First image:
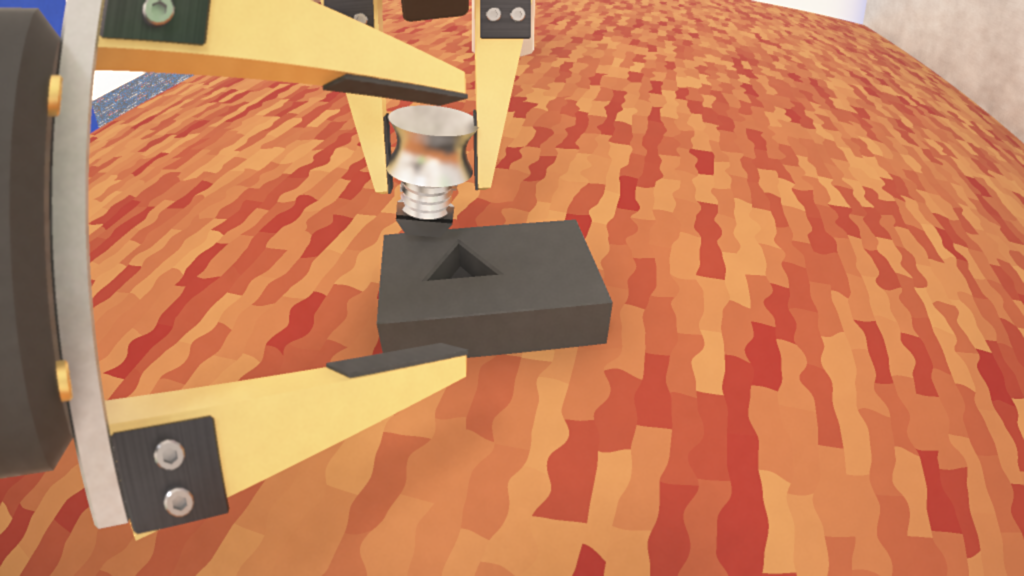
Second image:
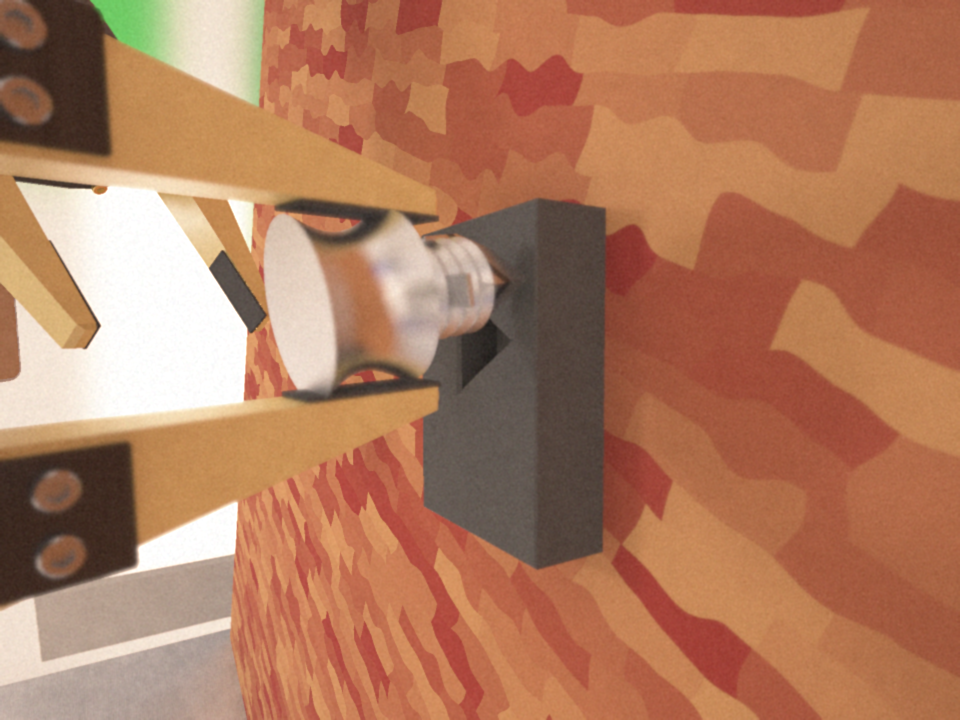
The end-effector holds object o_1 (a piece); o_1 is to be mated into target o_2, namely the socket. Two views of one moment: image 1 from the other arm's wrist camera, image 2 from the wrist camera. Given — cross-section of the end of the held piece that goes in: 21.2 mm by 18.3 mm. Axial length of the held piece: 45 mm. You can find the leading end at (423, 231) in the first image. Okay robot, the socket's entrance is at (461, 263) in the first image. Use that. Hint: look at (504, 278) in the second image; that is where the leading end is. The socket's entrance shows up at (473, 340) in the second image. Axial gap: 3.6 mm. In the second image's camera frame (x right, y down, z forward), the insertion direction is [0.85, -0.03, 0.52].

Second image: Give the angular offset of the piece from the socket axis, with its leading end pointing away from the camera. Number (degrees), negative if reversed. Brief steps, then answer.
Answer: If it were straight, the piece would be seen about 56° from end-on
It's seen about 53° from end-on
Its back end leans 56 - 53 = 3° nearer to the camera, so its leading end points further from the camera
Final answer: 3
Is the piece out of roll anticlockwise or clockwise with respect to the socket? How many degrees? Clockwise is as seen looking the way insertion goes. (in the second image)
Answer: Clockwise, 3 degrees
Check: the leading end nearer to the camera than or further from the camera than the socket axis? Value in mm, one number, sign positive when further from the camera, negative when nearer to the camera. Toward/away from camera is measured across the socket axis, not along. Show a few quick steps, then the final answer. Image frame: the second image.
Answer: The second image: leading end at (504, 278), socket at (473, 340)
The first image: leading end at (423, 231), socket at (461, 263)
Let g be the gap along the axis, d the offset away from the second image's camera, and s the offset downward in the second image
s ≈ -14.1 mm
In the second image it looks -6.9 mm out along the axis: 0.85 g + 0.52 d + 0.03 s = -6.9
In the first image it looks 13.7 mm out along the axis: 0.81 g - 0.58 d - 0.01 s = 13.7
Solving: g = 3.6 mm, d = -18.3 mm
Final answer: -18.3
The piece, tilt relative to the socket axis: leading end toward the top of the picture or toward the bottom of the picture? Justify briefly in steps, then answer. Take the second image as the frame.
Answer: Leading end at (504, 278)
30 mm back along its center line: (377, 298)
If it were straight, that would be at (371, 271)
The difference has a component of 27.3 px toward the bottom of the picture
At about 5.43 px/mm, that's 27.3 / 5.43 = 5.0 mm
Its back end leans asin(5.0 / 30) = 10° that way, so its leading end points toward the top of the picture
Final answer: Up
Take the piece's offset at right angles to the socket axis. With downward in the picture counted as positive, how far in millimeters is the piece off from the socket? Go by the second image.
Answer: -14.1 mm
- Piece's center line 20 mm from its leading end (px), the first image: (427, 184)
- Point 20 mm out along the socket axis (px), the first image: (457, 216)
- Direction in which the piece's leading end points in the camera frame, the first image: [-0.15, 0.82, 0.56]
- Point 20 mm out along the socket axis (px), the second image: (398, 341)
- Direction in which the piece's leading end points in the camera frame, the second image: [0.81, -0.20, 0.54]
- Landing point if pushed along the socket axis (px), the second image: (518, 279)
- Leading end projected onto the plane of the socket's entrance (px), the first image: (424, 238)
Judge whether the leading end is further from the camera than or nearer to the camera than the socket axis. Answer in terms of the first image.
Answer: Further
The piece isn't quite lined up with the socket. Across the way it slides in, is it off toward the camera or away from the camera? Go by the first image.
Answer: away
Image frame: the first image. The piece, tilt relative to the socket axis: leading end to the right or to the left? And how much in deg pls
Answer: Left, 10 degrees
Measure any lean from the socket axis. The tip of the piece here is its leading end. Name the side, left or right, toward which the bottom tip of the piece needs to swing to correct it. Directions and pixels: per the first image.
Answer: right
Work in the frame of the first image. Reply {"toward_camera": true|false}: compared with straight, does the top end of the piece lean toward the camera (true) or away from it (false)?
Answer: {"toward_camera": false}
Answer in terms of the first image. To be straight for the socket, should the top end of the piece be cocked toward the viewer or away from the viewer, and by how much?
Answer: Toward the viewer, 2°
